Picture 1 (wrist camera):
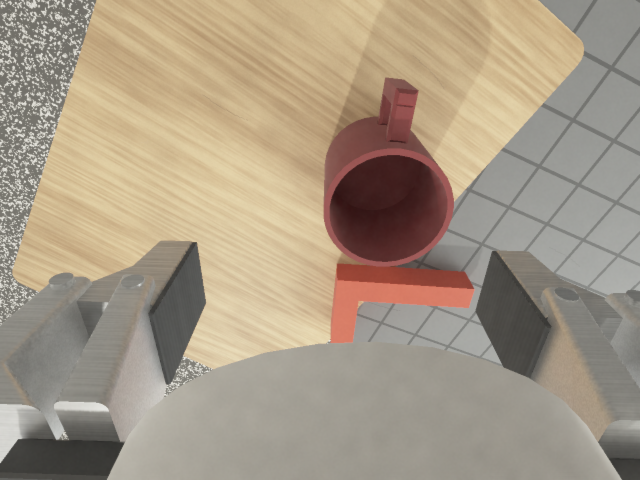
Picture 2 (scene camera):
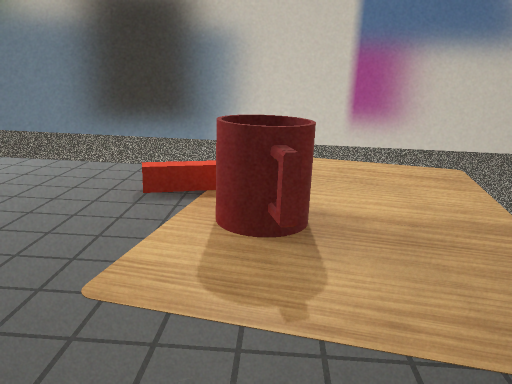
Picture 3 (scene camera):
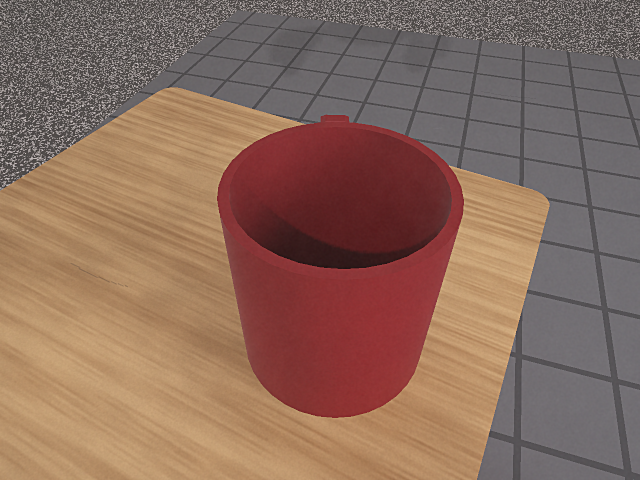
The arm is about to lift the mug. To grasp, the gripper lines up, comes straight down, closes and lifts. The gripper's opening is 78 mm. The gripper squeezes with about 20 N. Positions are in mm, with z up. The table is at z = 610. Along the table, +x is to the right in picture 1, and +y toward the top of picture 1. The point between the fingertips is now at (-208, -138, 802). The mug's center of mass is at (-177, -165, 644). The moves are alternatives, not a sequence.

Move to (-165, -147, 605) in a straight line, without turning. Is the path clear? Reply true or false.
false

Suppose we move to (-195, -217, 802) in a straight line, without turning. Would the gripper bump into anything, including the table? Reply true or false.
false

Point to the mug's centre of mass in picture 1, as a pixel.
(380, 174)

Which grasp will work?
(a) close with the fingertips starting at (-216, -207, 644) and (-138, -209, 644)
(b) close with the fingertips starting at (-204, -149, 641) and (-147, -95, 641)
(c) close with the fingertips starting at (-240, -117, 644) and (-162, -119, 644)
(c)

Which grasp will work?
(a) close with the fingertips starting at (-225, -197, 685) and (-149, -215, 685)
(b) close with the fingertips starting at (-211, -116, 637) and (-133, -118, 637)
(b)

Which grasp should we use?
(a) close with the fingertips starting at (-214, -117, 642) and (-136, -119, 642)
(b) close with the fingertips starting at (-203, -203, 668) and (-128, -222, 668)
(a)

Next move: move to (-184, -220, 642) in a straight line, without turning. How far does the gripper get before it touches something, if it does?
About 127 mm

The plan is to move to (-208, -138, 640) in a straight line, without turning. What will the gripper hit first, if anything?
The mug

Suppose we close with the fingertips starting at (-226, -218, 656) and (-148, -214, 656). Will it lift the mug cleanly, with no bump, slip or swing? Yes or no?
No

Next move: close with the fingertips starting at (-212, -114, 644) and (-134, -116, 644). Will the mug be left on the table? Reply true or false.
false

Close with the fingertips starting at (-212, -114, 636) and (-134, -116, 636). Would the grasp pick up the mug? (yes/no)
yes

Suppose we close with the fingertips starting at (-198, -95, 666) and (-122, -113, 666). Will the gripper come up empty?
No
